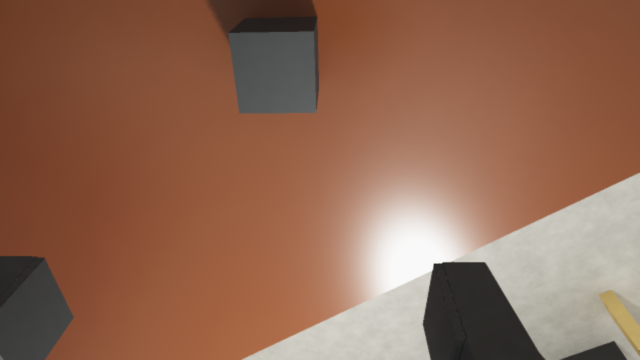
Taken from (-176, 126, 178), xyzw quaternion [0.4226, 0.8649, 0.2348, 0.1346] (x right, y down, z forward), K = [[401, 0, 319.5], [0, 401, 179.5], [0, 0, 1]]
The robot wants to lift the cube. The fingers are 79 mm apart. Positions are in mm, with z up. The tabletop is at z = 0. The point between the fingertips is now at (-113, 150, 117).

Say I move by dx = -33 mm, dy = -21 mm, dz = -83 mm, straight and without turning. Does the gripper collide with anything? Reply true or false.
false

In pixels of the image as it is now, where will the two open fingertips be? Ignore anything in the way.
(174, 25) and (406, 23)

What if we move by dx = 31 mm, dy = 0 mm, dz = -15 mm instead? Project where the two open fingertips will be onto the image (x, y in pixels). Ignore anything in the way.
(56, 307) and (335, 312)

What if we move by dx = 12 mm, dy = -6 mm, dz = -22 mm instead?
(70, 242) and (362, 245)

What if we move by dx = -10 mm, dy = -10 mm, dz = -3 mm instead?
(34, 229) and (421, 233)

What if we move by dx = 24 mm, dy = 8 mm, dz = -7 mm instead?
(78, 331) and (378, 337)

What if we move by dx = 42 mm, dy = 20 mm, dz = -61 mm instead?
(163, 254) and (357, 256)

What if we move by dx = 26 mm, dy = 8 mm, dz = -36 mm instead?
(123, 260) and (365, 264)
